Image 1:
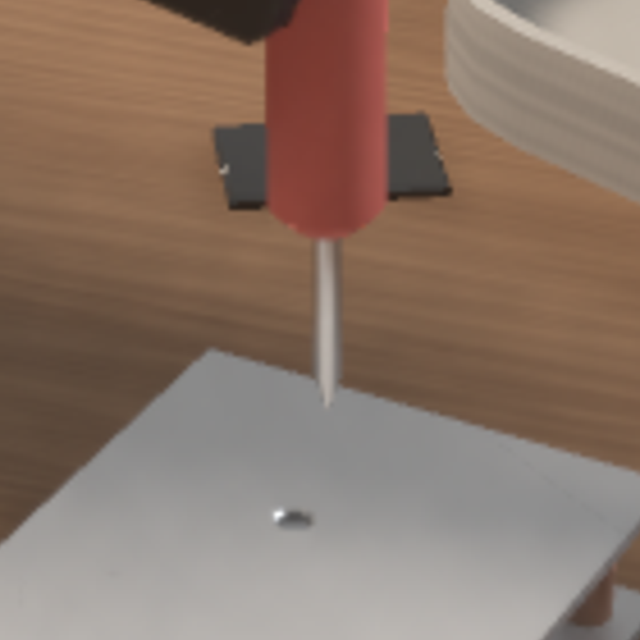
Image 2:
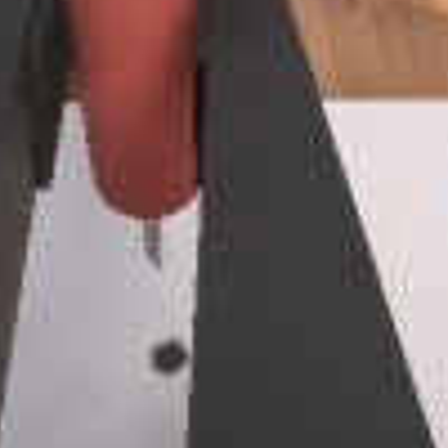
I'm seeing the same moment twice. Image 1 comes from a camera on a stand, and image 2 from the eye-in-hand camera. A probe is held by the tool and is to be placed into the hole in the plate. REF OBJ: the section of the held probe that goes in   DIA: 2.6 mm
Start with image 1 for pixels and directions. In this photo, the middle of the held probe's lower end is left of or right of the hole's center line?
right

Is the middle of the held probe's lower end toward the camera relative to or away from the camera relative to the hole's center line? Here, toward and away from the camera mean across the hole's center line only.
toward

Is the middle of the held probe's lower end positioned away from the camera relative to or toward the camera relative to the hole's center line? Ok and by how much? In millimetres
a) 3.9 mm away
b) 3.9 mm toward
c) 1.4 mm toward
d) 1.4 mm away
c
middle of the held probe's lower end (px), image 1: [327, 408]
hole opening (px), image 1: [294, 519]
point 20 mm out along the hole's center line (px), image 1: [296, 338]
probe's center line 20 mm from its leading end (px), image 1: [326, 219]
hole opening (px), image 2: [169, 356]
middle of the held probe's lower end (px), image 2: [160, 268]
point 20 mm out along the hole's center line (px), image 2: [156, 271]
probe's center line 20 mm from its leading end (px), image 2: [150, 173]
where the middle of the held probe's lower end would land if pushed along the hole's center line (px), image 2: [169, 324]
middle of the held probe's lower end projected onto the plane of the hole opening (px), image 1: [325, 527]

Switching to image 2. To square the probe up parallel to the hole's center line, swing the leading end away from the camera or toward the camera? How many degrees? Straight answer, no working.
toward, 1°
